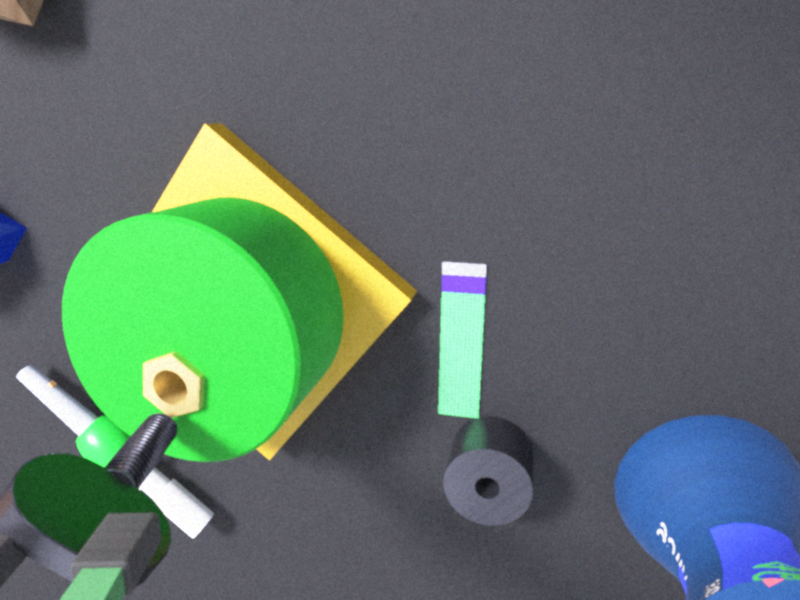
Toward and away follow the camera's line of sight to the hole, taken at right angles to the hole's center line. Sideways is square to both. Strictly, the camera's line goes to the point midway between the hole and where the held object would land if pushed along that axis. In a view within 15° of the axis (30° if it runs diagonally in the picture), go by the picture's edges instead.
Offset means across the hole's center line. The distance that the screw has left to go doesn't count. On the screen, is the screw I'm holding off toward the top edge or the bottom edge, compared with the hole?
bottom
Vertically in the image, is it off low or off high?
Low
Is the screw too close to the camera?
No.
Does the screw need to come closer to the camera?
Yes.
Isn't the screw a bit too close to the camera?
No
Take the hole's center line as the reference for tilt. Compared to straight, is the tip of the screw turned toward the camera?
No
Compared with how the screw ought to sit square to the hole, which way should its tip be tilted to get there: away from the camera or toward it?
Toward it
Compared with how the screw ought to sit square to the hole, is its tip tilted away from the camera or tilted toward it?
Away from the camera
